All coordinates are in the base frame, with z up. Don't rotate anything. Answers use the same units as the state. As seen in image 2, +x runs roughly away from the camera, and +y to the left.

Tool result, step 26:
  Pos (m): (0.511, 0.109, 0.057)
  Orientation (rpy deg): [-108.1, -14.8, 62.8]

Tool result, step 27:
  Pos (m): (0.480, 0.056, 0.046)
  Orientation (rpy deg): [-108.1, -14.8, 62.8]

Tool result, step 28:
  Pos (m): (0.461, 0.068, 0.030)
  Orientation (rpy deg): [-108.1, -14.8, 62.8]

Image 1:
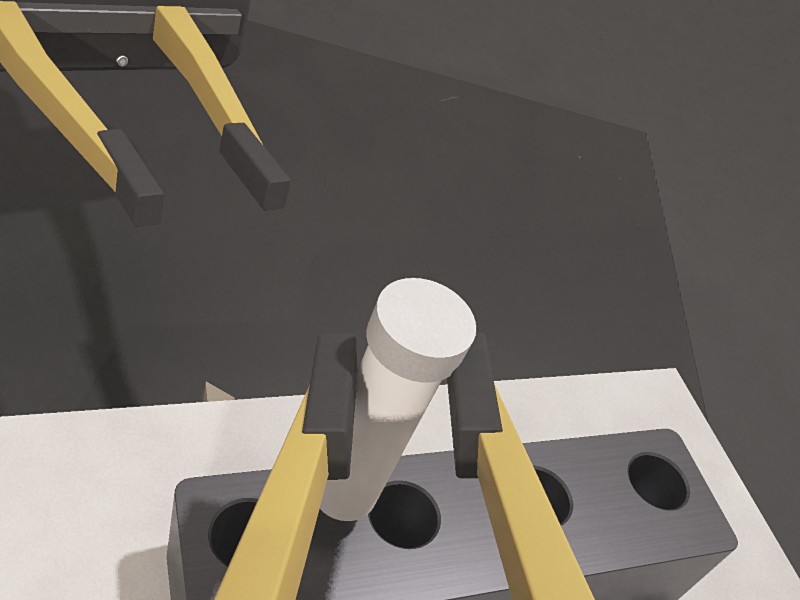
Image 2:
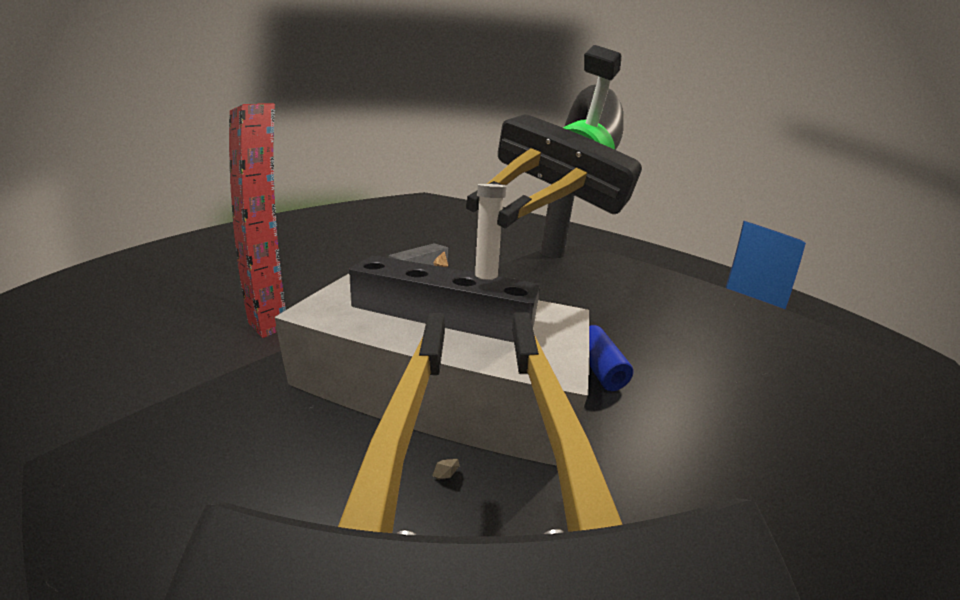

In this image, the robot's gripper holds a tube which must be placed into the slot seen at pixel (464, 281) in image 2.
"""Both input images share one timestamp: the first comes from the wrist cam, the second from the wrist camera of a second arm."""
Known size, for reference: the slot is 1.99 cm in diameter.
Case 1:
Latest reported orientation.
[-108.1, -14.8, 62.8]
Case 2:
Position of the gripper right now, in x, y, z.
(0.461, 0.068, 0.030)
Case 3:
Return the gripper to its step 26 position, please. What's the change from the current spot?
(0.050, 0.041, 0.027)
